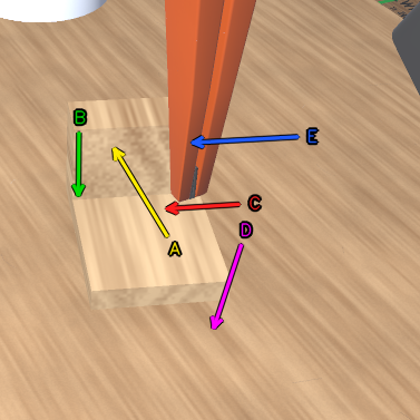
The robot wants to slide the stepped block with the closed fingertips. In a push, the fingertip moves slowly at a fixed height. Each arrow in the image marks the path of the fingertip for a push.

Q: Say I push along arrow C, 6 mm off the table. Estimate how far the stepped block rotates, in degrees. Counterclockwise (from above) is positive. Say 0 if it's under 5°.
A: 0

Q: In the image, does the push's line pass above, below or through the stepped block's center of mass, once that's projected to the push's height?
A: Through it

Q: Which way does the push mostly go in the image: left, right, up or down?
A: left
